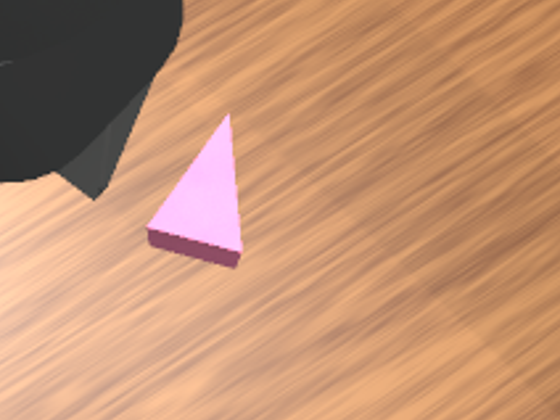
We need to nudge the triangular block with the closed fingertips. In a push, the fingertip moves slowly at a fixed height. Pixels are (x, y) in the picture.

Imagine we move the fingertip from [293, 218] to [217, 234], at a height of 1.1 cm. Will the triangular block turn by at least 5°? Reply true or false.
true
